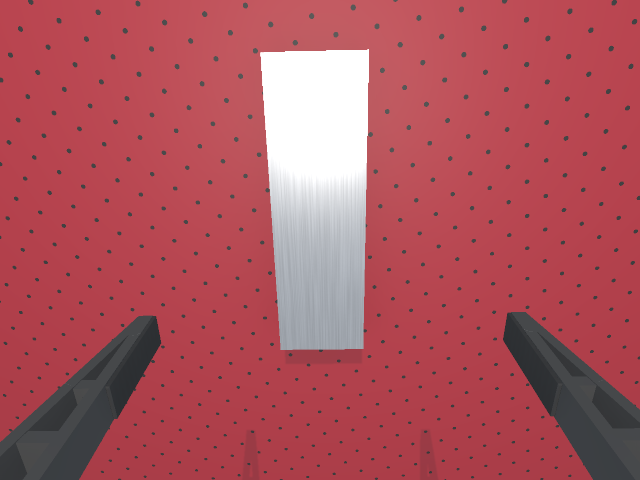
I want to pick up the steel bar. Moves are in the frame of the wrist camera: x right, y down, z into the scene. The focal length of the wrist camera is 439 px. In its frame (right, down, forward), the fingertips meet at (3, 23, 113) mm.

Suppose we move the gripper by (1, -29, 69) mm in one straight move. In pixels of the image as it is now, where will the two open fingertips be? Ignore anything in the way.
(222, 227) and (437, 224)

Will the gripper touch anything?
No

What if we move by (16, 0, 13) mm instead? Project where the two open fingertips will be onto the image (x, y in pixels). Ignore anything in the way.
(230, 320) and (541, 317)
